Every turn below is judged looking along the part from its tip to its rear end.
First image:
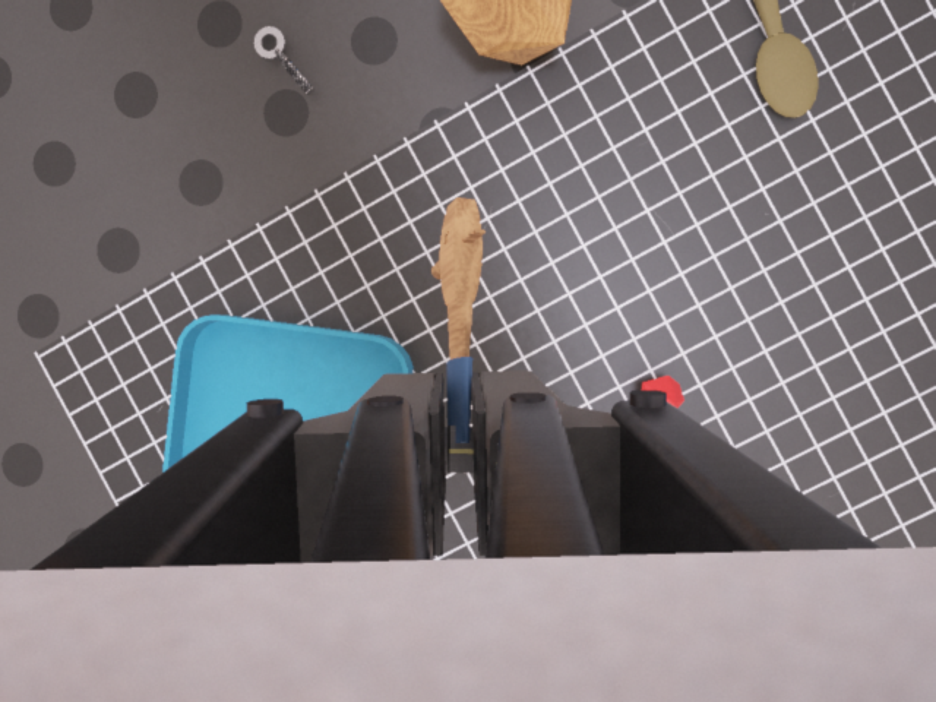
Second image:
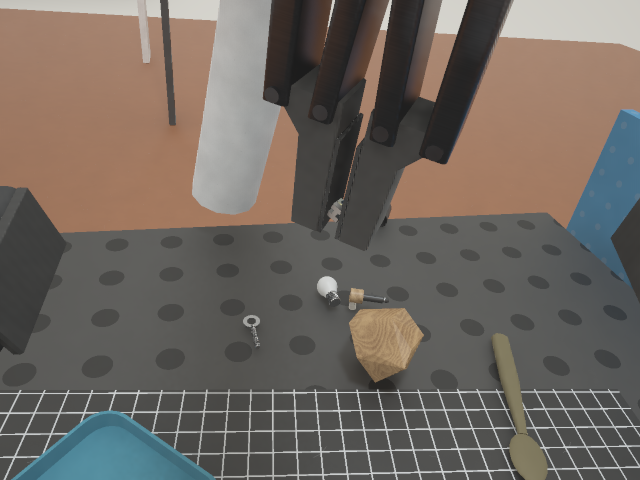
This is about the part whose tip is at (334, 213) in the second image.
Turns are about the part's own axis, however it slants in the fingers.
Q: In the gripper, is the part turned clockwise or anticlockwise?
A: Clockwise
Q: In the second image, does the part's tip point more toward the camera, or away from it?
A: Toward
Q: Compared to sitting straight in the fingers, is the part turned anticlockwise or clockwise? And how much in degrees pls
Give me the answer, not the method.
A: 19.4 degrees clockwise
